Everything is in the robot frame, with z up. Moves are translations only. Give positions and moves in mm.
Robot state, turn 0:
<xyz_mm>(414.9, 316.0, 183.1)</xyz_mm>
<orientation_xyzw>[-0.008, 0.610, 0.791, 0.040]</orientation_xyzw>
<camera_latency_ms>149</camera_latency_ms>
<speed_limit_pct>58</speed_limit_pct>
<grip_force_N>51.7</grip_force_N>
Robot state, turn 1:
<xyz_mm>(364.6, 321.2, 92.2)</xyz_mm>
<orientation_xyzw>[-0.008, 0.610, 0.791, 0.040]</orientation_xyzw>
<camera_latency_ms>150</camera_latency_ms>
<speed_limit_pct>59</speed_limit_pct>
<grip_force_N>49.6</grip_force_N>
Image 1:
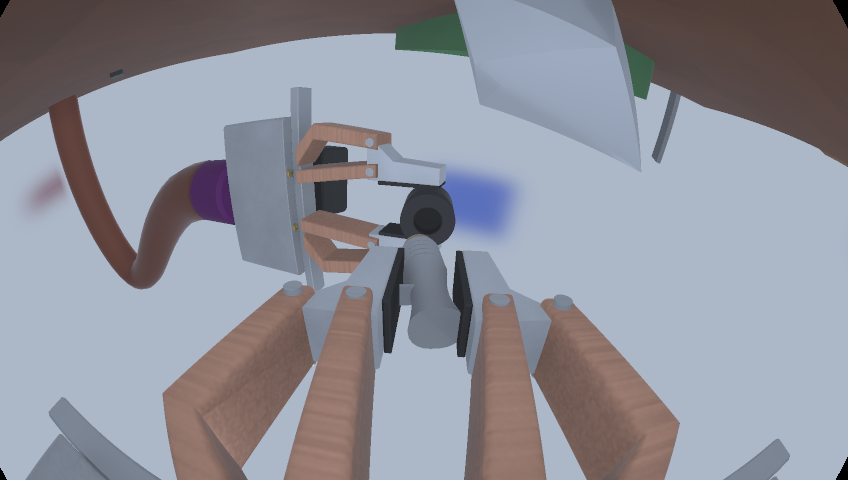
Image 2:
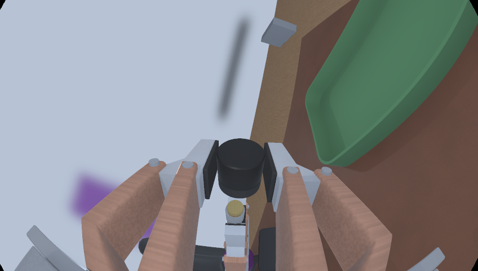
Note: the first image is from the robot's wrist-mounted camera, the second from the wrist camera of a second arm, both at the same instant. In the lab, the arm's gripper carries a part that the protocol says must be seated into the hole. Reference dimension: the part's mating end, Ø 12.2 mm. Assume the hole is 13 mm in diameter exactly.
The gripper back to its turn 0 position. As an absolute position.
(414.9, 316.0, 183.1)
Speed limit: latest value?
59%
